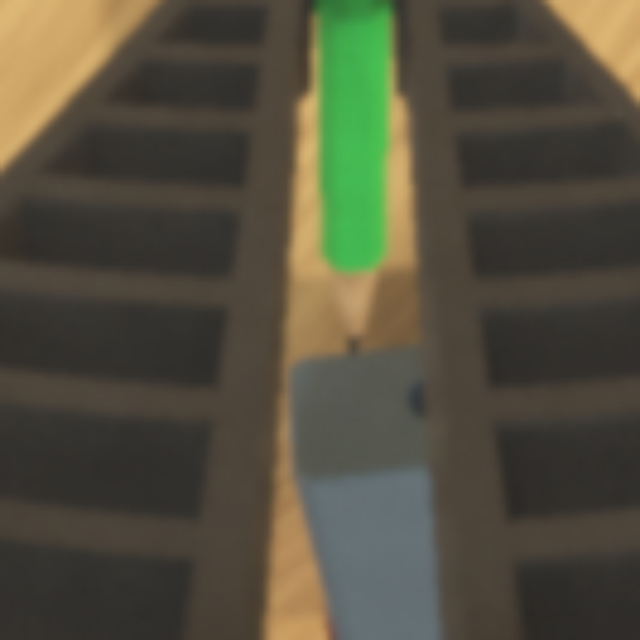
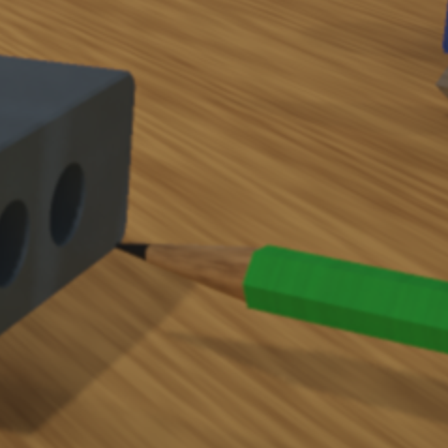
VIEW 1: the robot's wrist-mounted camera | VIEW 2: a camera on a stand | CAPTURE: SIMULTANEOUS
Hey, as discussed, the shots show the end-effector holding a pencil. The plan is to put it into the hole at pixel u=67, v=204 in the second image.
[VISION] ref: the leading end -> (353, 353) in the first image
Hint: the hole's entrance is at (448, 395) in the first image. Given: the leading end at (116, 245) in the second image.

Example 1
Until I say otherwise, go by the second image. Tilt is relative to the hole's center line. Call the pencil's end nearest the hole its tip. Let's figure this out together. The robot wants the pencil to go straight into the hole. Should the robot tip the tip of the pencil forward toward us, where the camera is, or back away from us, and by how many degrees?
Forward toward us, 6 degrees.

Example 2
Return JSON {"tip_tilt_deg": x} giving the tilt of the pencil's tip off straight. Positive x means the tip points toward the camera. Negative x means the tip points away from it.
{"tip_tilt_deg": -6}

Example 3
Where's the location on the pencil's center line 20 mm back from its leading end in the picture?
(278, 280)

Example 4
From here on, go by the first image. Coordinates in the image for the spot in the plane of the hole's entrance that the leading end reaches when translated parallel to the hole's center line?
(355, 363)

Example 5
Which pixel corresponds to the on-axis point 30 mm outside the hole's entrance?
(426, 219)

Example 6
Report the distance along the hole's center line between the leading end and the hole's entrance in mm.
2 mm

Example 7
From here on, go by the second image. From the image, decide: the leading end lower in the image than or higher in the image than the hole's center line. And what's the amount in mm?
4 mm lower

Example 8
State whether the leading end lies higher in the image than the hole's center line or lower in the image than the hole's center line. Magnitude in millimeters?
4 mm lower

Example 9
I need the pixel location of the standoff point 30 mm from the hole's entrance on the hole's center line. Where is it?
(336, 250)

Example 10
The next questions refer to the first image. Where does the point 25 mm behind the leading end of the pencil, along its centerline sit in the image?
(353, 208)

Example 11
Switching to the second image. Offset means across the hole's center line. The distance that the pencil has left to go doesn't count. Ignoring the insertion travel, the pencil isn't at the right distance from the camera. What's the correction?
Bring it closer to the camera.

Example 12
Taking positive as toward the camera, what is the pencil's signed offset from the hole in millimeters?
-13 mm

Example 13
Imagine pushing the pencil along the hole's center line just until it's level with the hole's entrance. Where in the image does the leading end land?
(100, 242)

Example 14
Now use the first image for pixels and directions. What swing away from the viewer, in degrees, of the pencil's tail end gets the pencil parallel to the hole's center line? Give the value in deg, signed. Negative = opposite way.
1
